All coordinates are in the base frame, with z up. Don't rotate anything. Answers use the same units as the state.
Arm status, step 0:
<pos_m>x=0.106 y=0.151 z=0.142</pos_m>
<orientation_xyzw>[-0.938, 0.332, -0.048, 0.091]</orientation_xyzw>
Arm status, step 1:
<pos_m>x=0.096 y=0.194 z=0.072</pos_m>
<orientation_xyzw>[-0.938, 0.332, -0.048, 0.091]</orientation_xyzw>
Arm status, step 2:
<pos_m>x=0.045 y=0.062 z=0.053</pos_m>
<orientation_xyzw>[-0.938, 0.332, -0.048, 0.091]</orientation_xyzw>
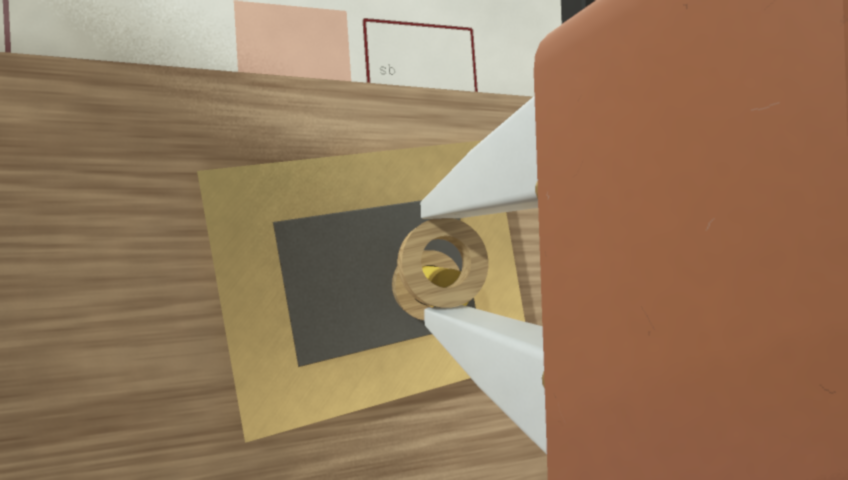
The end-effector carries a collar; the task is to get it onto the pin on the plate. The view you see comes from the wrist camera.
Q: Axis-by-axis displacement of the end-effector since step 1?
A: x=-0.051 y=-0.132 z=-0.019
